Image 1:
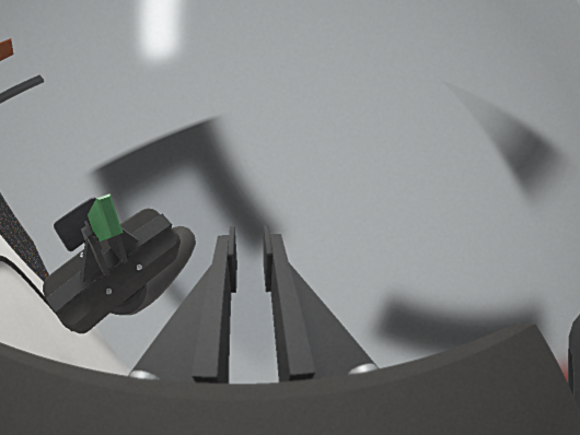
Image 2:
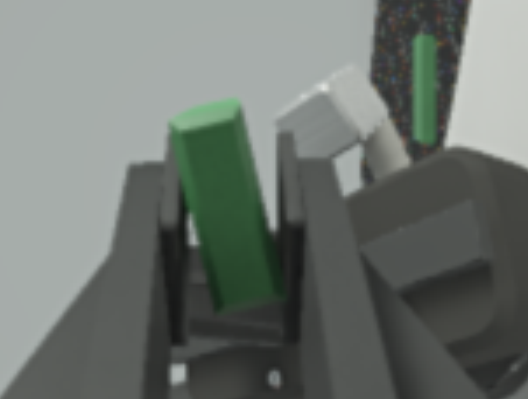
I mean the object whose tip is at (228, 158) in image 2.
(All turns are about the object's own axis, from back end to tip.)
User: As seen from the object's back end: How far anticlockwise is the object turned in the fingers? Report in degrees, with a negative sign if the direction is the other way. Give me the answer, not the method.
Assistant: 12
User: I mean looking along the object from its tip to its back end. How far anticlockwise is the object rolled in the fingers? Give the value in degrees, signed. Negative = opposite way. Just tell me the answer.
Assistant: -12
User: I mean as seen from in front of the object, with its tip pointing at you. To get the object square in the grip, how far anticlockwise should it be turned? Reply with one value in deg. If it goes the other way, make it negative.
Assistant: 12
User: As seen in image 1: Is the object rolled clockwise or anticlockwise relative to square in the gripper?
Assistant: clockwise
